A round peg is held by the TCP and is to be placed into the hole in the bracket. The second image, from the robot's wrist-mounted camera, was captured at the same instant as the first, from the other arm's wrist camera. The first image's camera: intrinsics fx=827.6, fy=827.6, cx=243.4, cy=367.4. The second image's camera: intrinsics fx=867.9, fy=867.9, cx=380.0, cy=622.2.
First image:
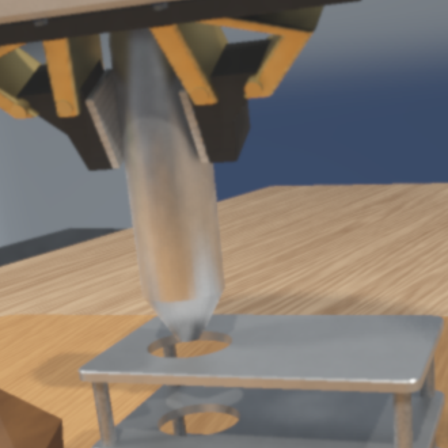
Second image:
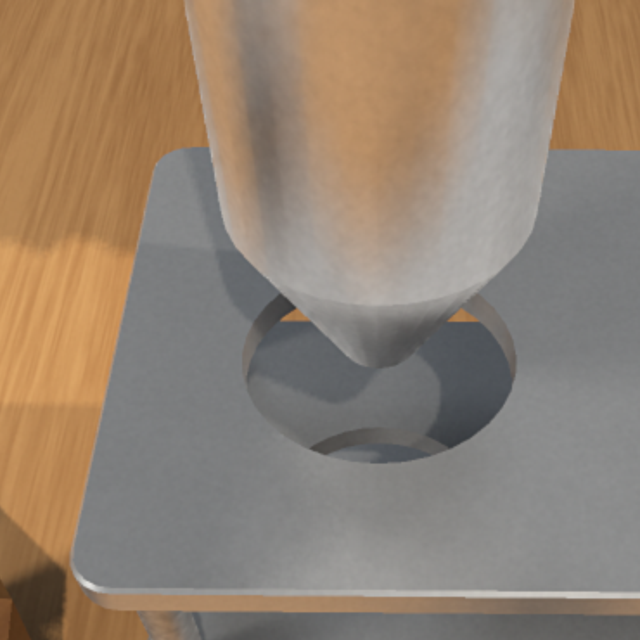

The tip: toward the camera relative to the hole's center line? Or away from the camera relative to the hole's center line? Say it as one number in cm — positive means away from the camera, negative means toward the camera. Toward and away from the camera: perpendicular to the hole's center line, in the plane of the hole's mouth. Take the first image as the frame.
0.02
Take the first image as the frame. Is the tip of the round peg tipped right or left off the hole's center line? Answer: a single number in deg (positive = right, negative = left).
0
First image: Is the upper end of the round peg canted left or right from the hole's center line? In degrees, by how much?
0°
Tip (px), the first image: (189, 338)
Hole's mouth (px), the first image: (189, 344)
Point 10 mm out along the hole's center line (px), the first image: (186, 314)
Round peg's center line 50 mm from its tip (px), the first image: (171, 182)
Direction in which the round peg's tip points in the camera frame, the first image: [0.09, 0.94, 0.33]
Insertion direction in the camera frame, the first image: [0.09, 0.94, 0.33]
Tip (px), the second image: (379, 340)
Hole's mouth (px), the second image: (379, 355)
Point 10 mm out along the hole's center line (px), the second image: (379, 273)
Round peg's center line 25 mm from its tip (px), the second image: (379, 84)
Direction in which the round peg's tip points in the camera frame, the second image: [0.00, 0.48, 0.88]
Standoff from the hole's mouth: 0.19 cm
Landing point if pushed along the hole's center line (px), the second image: (379, 354)
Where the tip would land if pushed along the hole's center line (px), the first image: (190, 343)
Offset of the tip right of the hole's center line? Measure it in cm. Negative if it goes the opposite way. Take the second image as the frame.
0.00
